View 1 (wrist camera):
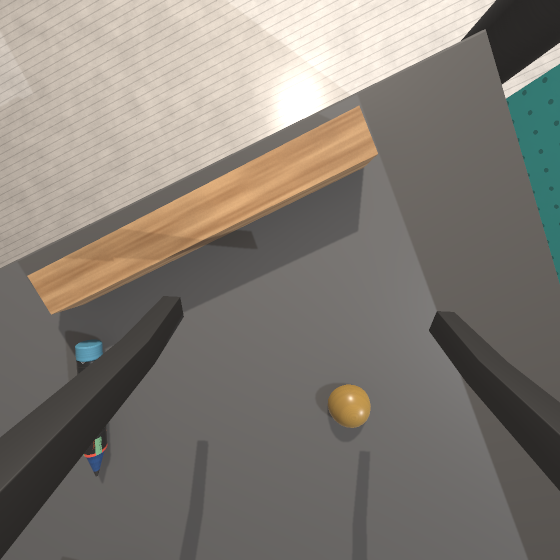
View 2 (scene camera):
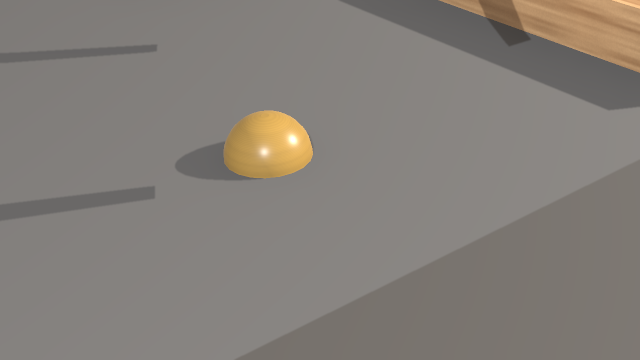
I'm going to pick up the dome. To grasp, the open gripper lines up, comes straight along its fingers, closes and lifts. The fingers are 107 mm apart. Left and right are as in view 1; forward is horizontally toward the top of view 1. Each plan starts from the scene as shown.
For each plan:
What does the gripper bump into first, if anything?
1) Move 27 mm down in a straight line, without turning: Nothing
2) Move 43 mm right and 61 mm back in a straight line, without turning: Nothing
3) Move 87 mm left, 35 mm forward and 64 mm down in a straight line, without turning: The wooden bar
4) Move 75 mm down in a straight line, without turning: The table
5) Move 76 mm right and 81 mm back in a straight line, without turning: Nothing
